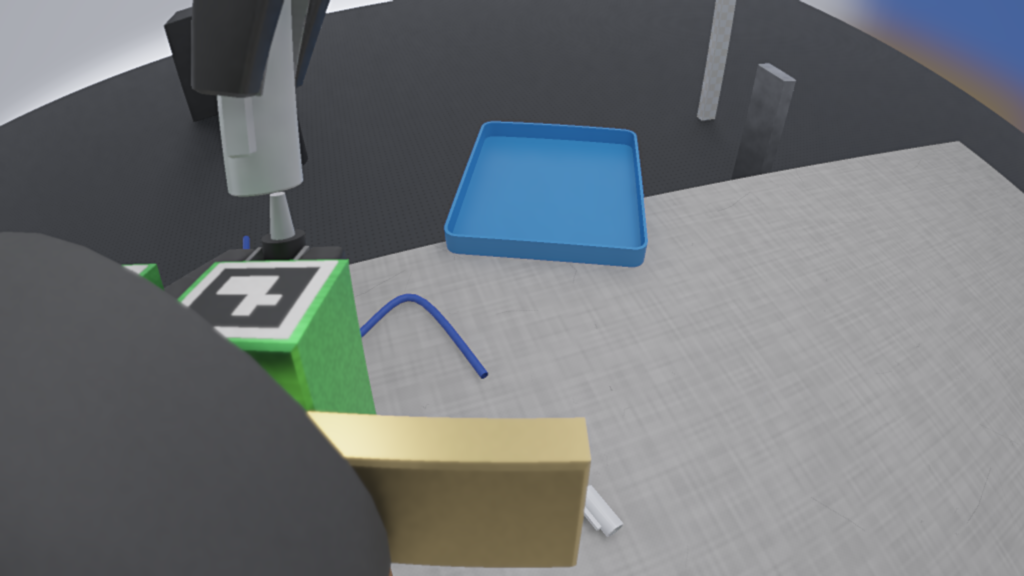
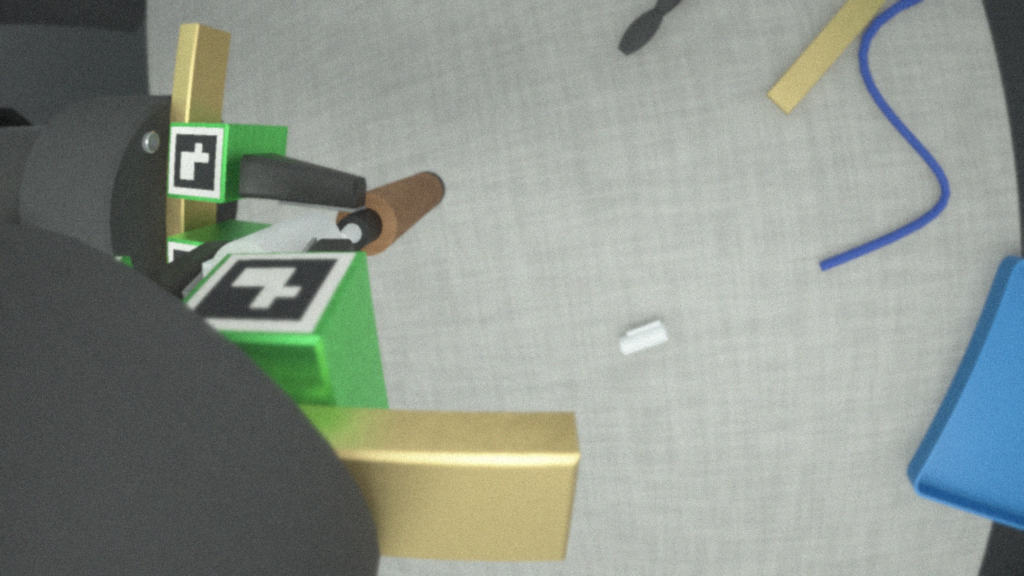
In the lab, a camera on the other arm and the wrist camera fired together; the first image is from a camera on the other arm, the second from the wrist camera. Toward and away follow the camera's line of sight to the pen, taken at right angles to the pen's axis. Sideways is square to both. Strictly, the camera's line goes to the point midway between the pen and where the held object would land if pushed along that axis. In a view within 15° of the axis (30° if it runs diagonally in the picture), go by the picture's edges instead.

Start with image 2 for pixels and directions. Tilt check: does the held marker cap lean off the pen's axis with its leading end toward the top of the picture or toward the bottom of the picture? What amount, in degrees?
0 deg
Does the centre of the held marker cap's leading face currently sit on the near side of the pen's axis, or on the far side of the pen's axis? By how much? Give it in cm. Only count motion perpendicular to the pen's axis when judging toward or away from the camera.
far side, 0.5 cm
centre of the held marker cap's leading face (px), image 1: (265, 187)
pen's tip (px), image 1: (277, 194)
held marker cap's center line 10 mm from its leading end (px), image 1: (258, 123)
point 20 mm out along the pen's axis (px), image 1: (265, 73)
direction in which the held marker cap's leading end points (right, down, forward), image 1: [0.01, 0.92, 0.40]
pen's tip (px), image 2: (341, 239)
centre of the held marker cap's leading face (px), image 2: (314, 242)
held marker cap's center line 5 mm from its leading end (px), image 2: (305, 246)
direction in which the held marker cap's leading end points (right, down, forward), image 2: [0.00, -0.26, 0.96]
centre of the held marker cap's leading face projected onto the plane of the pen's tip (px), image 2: (318, 239)
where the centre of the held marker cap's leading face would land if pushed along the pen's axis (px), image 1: (267, 201)
